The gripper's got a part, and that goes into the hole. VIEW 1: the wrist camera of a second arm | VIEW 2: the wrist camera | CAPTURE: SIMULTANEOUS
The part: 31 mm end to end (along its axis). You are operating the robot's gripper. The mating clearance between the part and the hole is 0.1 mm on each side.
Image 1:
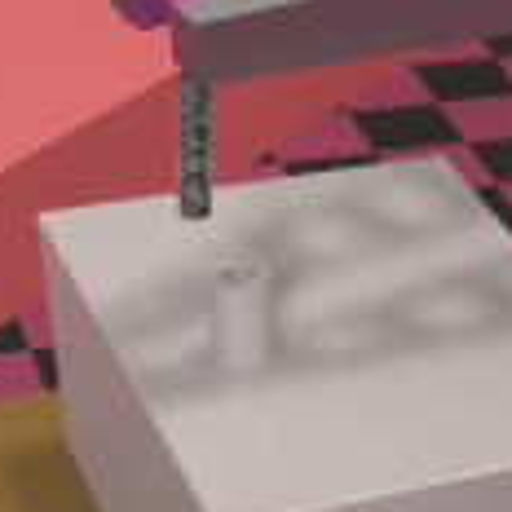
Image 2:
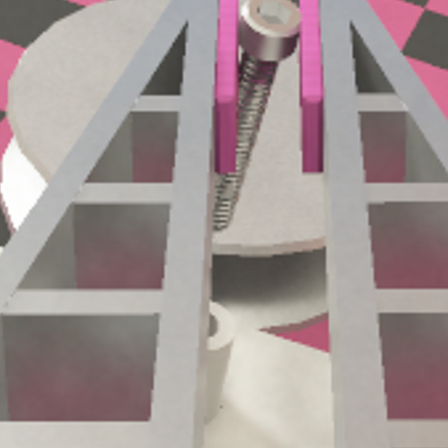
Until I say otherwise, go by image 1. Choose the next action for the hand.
Swing the part's top 5° left and 7° closer to the camera, pivoting on its tip. Shift the part 4.6 mm right and 2.9 mm farther from the camera. Then push it straight in.
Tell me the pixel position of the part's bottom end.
x=194, y=215
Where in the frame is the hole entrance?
x=238, y=274
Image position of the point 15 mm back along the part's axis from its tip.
x=195, y=94
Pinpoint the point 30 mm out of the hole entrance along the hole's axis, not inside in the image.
x=221, y=48
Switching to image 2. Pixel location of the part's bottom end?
x=213, y=220
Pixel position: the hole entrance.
x=199, y=324
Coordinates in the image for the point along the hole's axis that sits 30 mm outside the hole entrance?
x=241, y=103
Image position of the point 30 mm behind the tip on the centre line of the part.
x=272, y=17
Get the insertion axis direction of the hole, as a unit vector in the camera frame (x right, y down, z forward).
[-0.16, 0.85, 0.50]
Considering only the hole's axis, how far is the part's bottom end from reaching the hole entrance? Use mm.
10.0 mm
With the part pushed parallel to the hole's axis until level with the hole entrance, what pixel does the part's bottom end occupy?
x=200, y=289
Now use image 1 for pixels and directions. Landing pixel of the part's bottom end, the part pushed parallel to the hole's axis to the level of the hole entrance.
x=200, y=288
